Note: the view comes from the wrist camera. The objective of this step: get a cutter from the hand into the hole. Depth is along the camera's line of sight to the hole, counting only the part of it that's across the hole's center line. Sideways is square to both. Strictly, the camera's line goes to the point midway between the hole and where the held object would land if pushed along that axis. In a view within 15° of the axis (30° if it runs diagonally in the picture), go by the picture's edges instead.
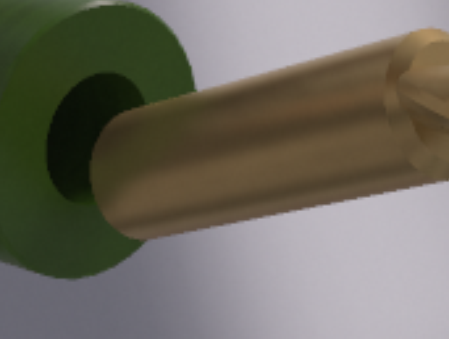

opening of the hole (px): (98, 138)
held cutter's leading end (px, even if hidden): (136, 175)
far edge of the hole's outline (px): (145, 150)
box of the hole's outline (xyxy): [46, 72, 148, 205]
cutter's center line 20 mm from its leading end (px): (284, 140)
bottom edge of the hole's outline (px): (79, 204)
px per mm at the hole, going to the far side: 8.7
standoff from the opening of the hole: 2.5 mm
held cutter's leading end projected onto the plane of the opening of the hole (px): (117, 170)
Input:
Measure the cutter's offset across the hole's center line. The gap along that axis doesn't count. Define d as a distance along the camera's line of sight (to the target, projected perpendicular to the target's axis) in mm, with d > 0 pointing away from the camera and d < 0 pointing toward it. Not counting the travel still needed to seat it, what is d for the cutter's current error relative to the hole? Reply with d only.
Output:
3.2
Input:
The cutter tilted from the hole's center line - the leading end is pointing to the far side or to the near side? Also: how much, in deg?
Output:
far side, 10°
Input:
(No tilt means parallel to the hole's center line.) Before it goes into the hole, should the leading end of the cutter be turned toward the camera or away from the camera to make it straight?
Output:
toward
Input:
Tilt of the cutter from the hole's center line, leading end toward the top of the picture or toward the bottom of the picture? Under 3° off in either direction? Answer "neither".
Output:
down
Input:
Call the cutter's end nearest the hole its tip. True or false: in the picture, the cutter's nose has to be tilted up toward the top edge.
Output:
True
